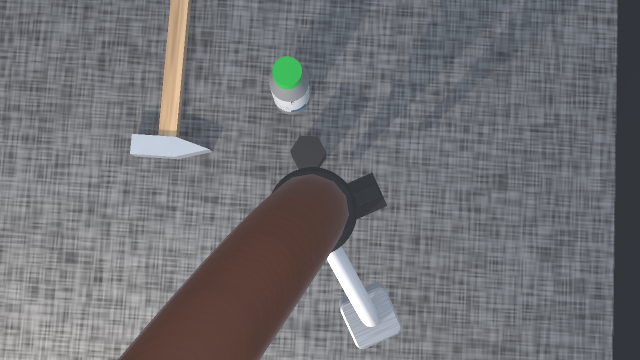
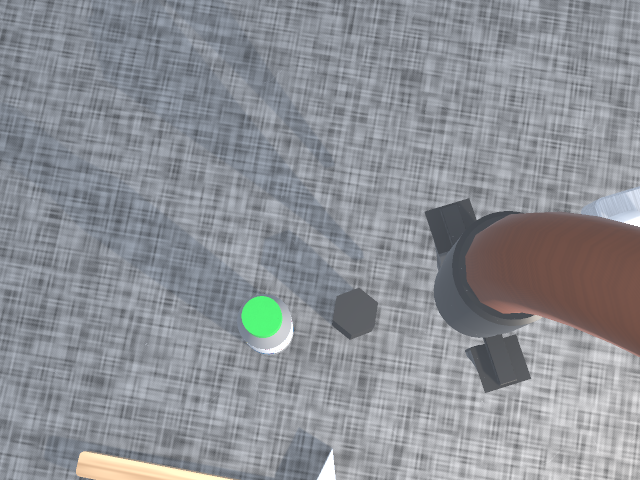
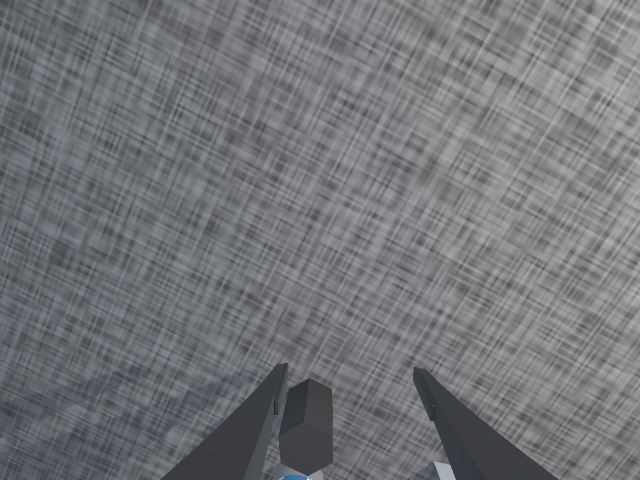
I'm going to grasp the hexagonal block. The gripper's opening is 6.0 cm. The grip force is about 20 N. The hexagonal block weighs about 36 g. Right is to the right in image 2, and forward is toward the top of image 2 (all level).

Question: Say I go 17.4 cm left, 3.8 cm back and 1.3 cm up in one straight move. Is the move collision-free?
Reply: No.
